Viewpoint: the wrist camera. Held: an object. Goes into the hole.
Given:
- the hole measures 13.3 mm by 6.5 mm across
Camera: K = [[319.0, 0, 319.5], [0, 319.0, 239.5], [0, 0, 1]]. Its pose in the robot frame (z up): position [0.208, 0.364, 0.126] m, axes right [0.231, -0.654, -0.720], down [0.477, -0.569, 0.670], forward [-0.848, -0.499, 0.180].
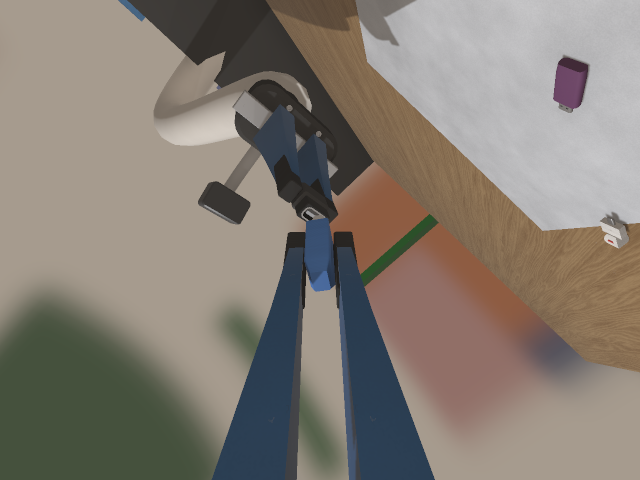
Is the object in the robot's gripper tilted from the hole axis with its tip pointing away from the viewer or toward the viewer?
away

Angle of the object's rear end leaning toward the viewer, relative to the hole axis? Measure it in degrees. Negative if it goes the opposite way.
+4

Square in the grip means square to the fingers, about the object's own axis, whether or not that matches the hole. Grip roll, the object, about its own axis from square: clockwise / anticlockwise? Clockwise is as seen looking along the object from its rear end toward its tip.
anticlockwise

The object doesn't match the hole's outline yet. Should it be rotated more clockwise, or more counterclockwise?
It should be rotated more counterclockwise.

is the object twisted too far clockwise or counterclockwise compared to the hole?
clockwise

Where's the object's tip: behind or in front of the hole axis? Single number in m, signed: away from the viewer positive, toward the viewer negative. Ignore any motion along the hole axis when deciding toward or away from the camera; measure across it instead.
+0.0006

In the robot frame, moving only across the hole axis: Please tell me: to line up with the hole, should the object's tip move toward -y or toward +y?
+y

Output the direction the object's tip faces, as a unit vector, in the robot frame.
[-0.97, -0.07, -0.24]

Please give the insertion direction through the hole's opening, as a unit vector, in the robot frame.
[-0.99, 0.07, -0.13]
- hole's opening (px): (313, 217)
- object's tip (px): (319, 225)
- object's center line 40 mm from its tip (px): (320, 272)
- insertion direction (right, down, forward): [-0.18, -0.60, 0.78]
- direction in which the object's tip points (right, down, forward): [-0.01, -0.58, 0.82]
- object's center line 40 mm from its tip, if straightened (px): (335, 274)
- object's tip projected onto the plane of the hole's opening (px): (317, 216)
